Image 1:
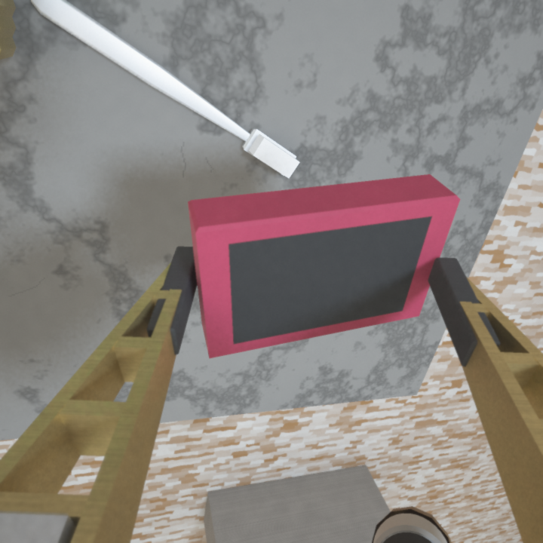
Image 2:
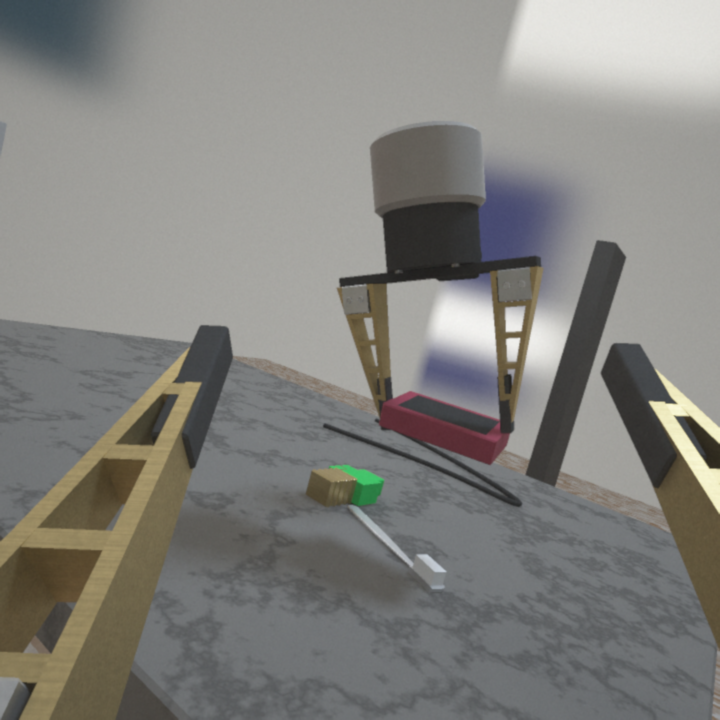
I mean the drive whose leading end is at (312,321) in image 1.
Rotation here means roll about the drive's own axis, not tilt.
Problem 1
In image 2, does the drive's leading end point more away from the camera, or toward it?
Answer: toward
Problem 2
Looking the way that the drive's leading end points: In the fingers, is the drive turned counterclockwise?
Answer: yes
